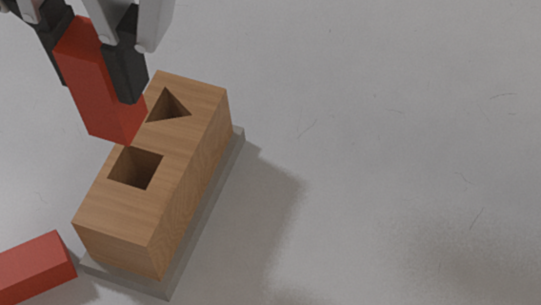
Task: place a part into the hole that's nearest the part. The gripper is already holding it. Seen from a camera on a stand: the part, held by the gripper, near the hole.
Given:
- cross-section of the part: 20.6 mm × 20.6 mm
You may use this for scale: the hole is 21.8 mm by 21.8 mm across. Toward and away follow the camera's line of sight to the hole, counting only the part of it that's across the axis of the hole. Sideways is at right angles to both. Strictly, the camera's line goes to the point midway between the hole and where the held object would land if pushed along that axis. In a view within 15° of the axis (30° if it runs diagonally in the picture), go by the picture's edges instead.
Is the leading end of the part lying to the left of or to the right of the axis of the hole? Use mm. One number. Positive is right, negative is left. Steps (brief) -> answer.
Tip at (118, 123), hole at (135, 166)
Gap along the axis ≈ 38.1 mm
Pushed straight in, it lands at (135, 167)
Its miss has a component of 0.2 px left
Scale that way ≈ 2.02 px/mm
Offset = 0.2 / 2.02 = 0.1 mm
=> -0.1

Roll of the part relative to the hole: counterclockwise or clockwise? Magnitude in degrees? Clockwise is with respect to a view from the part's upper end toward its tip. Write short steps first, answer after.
Across its tip, its midline runs from (99, 117) to (138, 129)
Matched to the hole, that would run from (99, 117) to (138, 129)
So it's rolled about 0°
=> 0°

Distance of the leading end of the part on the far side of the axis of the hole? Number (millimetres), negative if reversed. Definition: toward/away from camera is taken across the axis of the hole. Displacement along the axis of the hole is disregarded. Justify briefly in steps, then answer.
Tip at (118, 123), hole at (135, 166)
Gap along the axis ≈ 38.1 mm
Pushed straight in, it lands at (135, 167)
Its miss has a component of 0.2 px to the near side
Scale that way ≈ 1.65 px/mm
Offset = 0.2 / 1.65 = 0.1 mm
=> -0.1

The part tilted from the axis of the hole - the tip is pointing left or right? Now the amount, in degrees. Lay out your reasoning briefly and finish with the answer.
Tip at (118, 123)
50 mm back along its center line: (92, 53)
If it were straight, that would be at (92, 53)
The difference has a component of 0.1 px left
At about 2.48 px/mm, that's 0.1 / 2.48 = 0.0 mm
Its upper end leans asin(0.0 / 50) = 0° that way
=> 0°

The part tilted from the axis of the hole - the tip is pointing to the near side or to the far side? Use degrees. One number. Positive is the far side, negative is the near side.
0
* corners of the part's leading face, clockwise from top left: (109, 100), (148, 112), (129, 147), (88, 135)
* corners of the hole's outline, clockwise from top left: (125, 143), (164, 155), (145, 190), (106, 178)
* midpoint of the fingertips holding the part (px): (105, 81)
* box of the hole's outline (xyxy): [106, 143, 164, 190]
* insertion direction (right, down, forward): [0.04, 0.52, 0.85]
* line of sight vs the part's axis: 37°
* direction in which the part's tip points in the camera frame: [0.04, 0.52, 0.85]
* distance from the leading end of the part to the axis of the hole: 0.2 mm
